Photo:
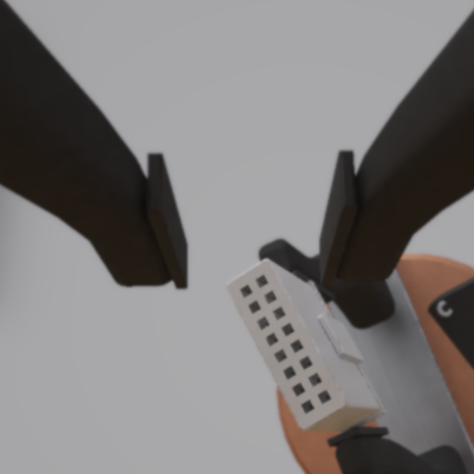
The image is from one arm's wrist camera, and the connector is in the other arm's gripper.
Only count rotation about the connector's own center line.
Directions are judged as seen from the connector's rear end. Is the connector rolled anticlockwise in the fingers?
No
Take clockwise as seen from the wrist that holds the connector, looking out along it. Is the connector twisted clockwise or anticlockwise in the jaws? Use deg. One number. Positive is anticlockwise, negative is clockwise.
-7
